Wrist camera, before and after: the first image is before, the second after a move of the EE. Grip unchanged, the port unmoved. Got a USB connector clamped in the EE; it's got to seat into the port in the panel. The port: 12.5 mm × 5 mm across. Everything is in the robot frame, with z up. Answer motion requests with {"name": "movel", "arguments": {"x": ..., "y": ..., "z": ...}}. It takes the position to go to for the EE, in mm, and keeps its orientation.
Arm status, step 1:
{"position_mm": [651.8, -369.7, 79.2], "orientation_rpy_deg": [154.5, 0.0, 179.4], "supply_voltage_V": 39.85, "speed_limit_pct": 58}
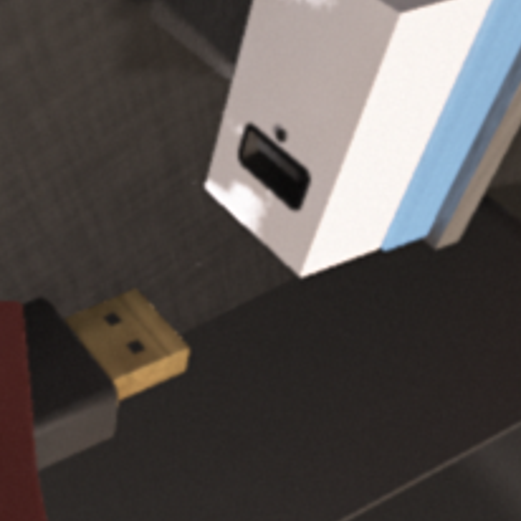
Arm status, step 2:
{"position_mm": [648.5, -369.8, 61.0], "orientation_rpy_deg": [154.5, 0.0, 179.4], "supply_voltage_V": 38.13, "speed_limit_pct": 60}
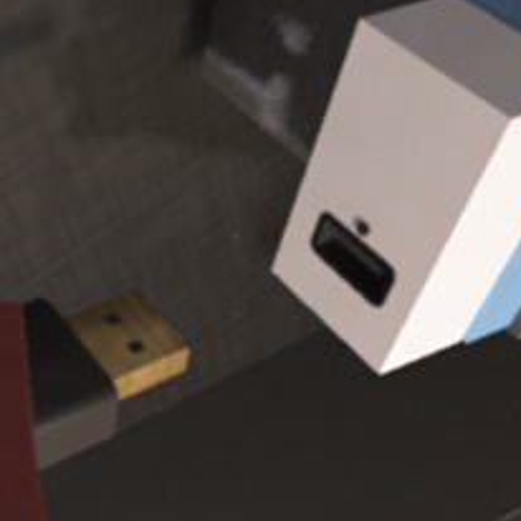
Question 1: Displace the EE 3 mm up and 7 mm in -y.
{"name": "movel", "arguments": {"x": 648.5, "y": -376.8, "z": 64.0}}
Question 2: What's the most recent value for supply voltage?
38.13 V
